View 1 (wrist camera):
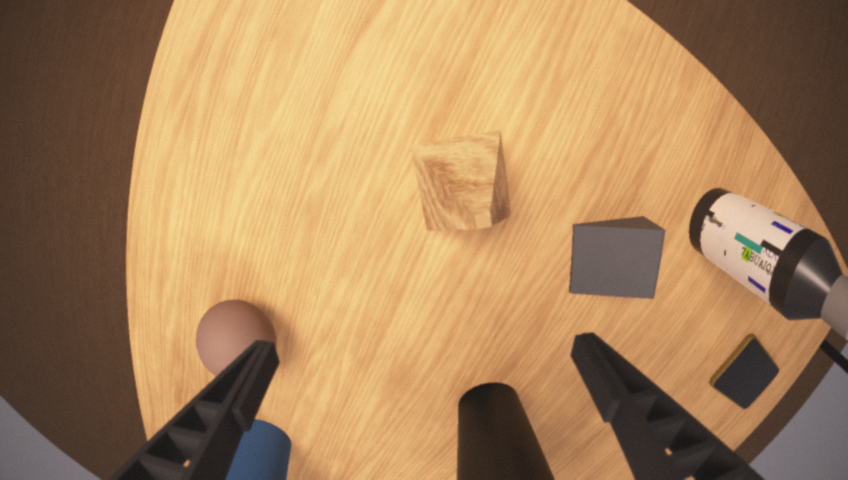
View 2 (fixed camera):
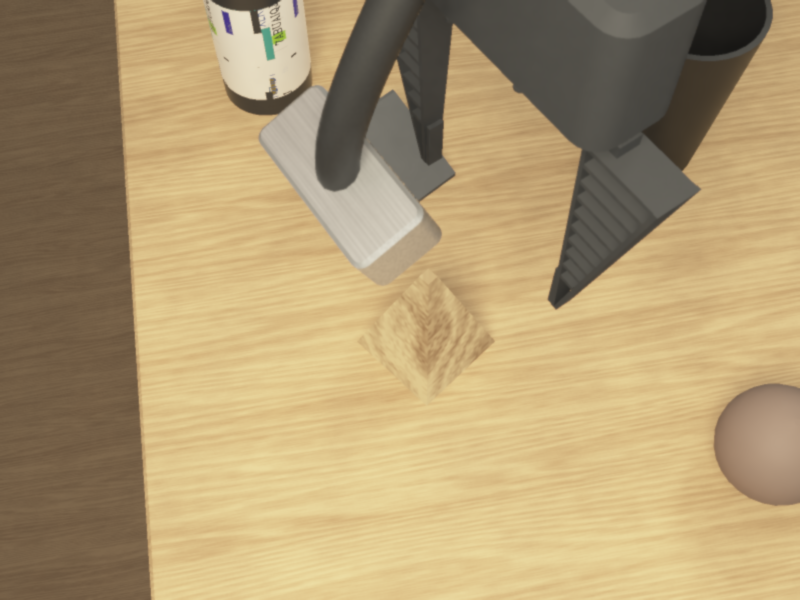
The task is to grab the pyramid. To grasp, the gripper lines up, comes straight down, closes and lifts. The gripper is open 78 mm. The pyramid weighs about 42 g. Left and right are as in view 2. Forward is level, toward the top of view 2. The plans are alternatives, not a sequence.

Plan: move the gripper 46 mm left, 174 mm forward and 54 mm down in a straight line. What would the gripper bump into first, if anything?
Nothing

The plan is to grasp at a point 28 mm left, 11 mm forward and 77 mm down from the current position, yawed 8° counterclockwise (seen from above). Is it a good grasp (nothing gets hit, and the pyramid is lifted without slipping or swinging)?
Yes.

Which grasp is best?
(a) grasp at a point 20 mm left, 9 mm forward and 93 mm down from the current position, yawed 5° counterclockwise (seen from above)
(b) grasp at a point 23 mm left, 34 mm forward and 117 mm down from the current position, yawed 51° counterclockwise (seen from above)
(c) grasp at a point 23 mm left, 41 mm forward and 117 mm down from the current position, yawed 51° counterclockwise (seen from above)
(a)

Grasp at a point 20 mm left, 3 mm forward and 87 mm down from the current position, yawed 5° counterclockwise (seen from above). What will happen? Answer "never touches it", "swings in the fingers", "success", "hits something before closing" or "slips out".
success

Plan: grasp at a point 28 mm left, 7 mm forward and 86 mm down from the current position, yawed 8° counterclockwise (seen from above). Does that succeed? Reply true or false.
true

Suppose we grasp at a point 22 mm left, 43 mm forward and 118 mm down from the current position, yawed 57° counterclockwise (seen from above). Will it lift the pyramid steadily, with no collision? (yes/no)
no
